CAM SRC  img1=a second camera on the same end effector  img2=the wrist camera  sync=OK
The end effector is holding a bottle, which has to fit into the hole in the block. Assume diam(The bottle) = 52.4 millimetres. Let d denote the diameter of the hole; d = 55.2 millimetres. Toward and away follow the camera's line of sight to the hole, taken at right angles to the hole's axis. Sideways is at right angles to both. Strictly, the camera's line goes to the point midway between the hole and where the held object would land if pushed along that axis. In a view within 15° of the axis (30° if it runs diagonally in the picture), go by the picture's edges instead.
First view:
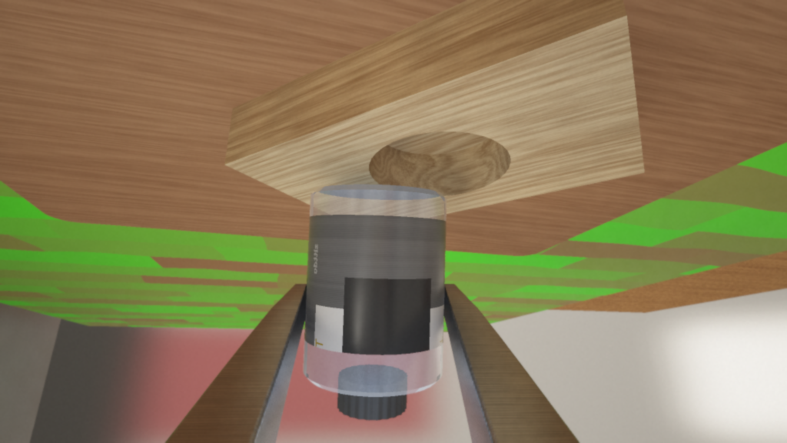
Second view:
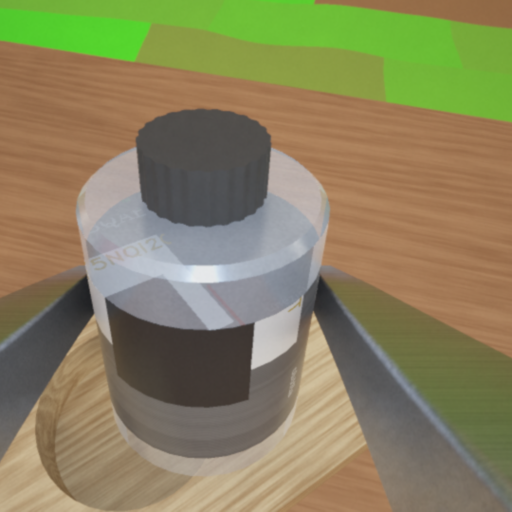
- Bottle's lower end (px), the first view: (379, 193)
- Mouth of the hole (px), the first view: (438, 169)
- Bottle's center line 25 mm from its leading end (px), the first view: (377, 257)
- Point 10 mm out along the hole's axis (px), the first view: (439, 192)
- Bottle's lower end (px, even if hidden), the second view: (204, 391)
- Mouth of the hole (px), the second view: (128, 409)
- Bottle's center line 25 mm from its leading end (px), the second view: (204, 333)
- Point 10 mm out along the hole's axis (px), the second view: (122, 398)
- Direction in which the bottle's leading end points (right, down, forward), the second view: [-0.03, 0.79, 0.62]
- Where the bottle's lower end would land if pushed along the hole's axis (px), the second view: (206, 402)
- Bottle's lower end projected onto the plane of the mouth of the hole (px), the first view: (379, 170)
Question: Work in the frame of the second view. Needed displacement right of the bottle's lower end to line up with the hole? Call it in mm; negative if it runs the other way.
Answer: -23
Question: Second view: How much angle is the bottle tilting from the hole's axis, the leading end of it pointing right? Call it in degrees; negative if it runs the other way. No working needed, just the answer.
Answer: -7.3
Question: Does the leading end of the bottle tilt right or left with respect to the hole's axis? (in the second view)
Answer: Left
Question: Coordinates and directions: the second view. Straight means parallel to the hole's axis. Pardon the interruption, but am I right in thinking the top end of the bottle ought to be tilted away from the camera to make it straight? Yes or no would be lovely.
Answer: No
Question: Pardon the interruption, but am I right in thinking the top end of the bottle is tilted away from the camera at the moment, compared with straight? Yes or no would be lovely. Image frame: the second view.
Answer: Yes
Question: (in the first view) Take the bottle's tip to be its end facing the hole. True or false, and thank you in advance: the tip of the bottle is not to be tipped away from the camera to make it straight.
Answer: False
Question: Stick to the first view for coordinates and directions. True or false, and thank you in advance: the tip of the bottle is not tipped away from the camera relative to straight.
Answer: True
